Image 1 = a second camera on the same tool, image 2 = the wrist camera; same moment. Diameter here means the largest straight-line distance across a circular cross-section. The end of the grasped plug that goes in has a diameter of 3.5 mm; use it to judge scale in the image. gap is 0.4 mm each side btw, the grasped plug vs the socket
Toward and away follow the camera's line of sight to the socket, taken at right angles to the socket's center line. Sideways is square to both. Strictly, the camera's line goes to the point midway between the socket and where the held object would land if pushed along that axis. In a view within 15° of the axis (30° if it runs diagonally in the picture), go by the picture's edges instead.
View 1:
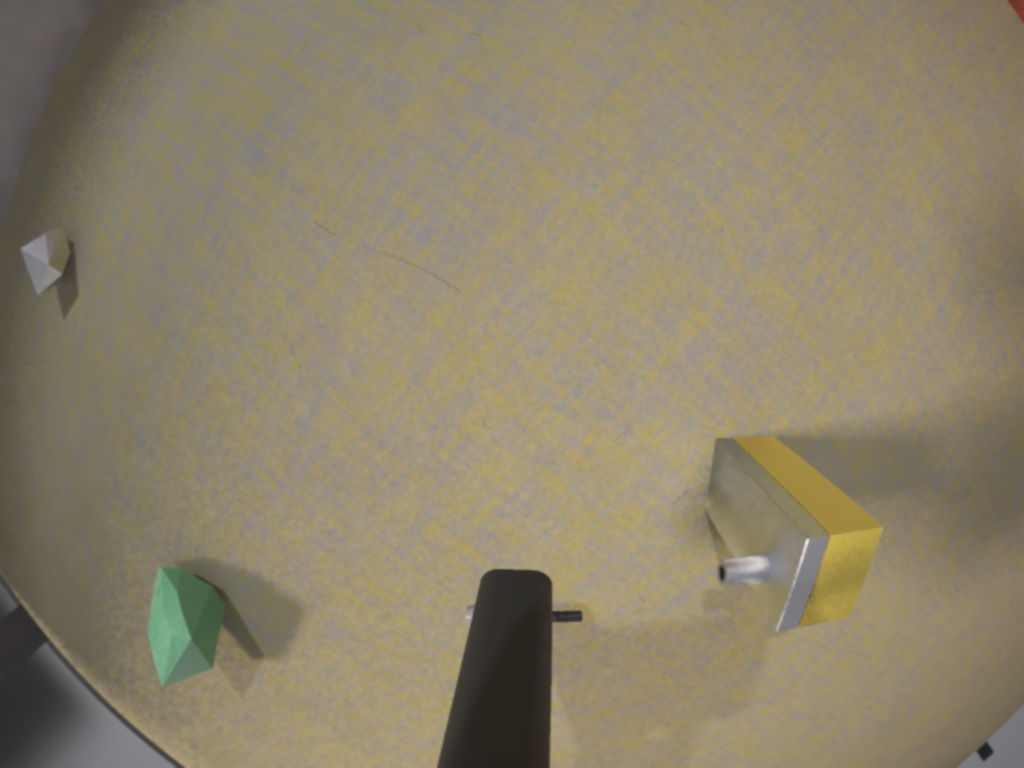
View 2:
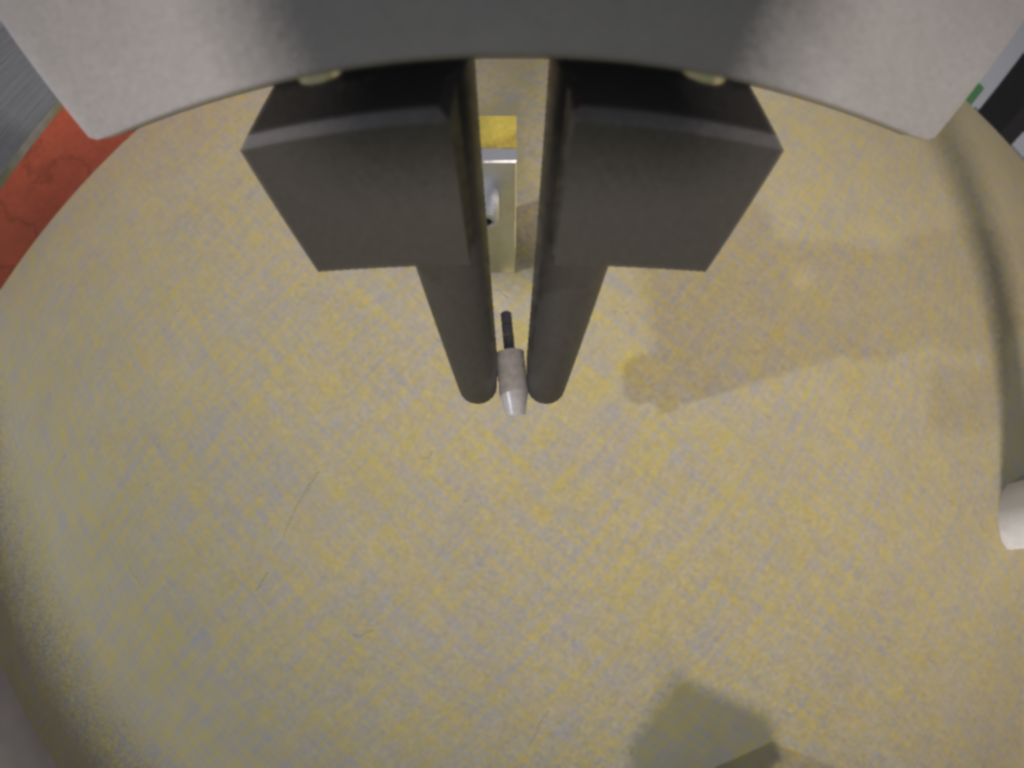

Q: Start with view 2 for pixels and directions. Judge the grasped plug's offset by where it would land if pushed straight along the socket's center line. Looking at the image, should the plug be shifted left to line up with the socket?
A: Yes
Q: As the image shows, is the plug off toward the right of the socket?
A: Yes
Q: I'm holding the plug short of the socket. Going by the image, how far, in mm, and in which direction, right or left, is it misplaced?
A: 7 mm, right
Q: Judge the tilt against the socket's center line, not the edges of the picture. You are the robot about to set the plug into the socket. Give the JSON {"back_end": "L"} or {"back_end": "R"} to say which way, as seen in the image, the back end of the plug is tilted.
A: {"back_end": "R"}
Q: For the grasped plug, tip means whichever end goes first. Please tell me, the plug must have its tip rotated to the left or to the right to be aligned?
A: To the right.
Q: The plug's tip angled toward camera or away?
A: toward
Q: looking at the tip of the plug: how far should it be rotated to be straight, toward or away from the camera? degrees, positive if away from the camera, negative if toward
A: +4°
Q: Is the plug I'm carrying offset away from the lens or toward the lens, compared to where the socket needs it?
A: It's offset toward the lens.
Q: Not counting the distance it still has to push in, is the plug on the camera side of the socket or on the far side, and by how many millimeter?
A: On the camera side, 8 mm.
